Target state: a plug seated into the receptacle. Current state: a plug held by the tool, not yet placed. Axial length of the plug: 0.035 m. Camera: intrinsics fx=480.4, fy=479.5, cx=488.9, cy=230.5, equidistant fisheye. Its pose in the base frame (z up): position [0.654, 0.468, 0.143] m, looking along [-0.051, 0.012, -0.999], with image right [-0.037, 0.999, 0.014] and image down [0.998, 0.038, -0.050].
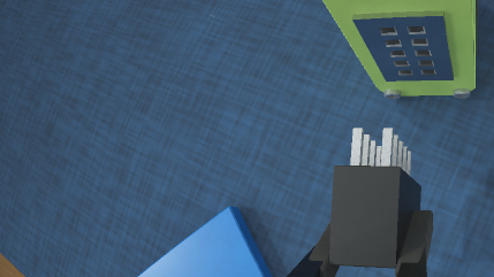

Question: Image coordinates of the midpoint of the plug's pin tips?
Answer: [385, 141]
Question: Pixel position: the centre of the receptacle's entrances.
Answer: [409, 53]
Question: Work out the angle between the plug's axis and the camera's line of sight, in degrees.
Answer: 79°
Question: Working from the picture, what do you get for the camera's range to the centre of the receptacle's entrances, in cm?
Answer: 15.2 cm
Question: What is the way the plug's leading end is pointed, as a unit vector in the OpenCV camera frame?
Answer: [0.04, -1.00, 0.02]
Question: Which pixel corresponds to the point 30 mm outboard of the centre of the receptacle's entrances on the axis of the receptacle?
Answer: [405, 146]
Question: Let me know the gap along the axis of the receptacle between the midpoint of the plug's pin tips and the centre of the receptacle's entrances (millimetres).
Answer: 28.9 mm
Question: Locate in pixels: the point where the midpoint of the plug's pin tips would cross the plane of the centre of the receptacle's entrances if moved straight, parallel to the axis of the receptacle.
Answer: [391, 50]
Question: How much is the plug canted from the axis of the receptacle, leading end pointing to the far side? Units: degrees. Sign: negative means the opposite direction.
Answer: -2
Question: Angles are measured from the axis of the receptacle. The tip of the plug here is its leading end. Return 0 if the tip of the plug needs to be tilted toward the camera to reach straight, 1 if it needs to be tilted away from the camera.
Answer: 1
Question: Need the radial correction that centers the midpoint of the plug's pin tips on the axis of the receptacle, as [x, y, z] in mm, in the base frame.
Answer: [-0.2, 5.4, -2.5]
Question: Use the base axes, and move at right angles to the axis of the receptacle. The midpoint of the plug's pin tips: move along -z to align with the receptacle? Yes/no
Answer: Yes
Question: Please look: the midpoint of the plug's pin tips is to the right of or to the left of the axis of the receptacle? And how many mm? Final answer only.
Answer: Left, 5.8 mm
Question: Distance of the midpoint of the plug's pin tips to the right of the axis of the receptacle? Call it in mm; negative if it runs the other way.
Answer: -5.8
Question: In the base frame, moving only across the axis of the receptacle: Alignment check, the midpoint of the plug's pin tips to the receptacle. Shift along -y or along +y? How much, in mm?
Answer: +y, 5.4 mm
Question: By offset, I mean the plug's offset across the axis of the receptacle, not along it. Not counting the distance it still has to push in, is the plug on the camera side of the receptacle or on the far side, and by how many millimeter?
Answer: On the camera side, 1.4 mm.
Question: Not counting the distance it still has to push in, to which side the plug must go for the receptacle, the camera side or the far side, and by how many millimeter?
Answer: To the far side, 1.4 mm.
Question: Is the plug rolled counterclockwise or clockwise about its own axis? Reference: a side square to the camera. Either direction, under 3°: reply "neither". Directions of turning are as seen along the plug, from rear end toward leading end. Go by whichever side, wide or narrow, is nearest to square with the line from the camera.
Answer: Counterclockwise
